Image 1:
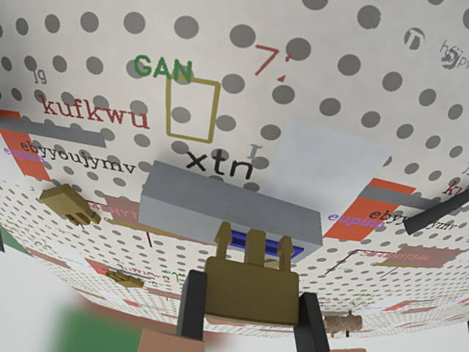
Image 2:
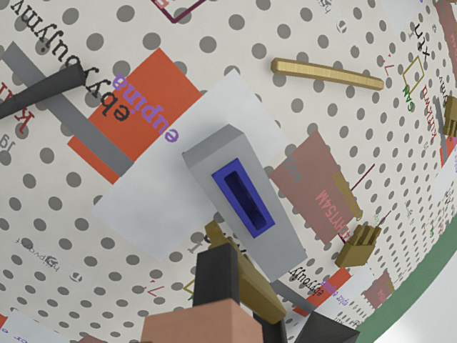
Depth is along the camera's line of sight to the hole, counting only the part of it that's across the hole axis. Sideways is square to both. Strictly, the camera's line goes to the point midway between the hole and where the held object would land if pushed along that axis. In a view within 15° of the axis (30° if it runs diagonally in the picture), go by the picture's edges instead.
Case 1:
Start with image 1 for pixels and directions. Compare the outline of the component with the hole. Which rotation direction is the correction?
Clockwise

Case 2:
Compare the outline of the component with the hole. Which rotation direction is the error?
Counterclockwise

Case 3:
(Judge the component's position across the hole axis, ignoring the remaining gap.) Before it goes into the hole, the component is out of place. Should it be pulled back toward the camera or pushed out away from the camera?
Pushed out

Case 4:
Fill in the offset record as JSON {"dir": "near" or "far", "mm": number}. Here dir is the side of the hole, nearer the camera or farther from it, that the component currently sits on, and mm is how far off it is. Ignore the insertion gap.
{"dir": "near", "mm": 21.1}

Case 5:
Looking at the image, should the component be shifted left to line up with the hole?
No

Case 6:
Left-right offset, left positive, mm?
3.1 mm

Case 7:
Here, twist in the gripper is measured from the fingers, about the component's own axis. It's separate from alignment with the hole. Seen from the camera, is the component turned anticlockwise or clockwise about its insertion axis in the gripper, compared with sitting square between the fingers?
Anticlockwise

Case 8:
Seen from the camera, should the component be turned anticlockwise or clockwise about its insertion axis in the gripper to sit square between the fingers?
Clockwise

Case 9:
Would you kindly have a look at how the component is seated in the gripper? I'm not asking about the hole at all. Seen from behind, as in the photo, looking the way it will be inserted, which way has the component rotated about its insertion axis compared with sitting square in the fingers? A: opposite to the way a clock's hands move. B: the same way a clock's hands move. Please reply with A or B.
A
